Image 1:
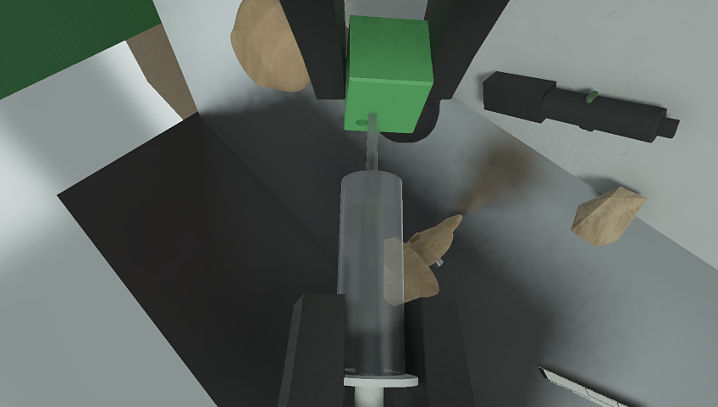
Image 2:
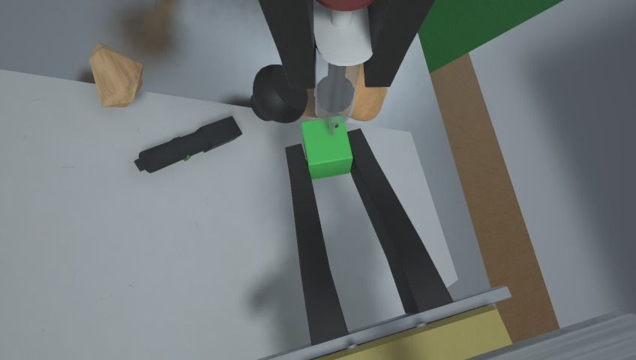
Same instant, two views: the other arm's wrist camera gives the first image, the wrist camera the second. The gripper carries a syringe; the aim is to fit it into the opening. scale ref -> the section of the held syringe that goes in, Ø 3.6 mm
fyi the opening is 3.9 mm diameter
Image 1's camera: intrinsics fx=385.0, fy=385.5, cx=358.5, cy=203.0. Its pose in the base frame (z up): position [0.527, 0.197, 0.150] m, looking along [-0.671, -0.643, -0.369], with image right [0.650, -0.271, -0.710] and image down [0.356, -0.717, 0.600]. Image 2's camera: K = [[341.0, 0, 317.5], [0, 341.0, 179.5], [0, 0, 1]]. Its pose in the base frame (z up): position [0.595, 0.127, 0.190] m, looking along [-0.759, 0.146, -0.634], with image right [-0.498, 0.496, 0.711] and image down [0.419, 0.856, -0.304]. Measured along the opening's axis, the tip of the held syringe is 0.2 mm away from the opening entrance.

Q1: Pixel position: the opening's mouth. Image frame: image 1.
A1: [361, 122]
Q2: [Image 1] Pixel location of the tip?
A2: [372, 115]
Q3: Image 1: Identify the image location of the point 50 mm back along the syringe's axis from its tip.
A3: [370, 270]
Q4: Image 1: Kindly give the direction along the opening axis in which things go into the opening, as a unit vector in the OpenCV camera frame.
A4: [0.00, -0.93, 0.37]
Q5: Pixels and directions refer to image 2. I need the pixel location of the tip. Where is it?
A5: [331, 133]
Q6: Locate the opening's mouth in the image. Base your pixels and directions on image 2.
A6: [335, 124]
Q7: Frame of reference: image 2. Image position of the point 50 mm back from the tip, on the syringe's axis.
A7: [336, 73]
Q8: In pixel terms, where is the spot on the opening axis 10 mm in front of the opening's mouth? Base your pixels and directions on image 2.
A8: [335, 115]
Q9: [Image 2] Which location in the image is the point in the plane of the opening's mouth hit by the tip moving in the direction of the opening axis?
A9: [331, 133]
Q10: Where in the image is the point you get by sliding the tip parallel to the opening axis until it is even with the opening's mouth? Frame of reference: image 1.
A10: [372, 114]
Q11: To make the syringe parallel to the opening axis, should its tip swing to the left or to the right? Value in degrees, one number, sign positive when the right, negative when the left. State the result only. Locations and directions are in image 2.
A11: +0.8
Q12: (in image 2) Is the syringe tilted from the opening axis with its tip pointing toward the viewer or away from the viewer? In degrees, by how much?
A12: toward, 2.2°
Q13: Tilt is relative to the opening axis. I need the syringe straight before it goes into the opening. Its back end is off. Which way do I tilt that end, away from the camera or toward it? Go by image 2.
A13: Toward the camera.
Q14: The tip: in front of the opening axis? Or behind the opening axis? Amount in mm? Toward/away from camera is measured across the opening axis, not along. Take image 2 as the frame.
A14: in front, 5.3 mm
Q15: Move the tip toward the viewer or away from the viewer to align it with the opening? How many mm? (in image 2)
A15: away, 5.3 mm
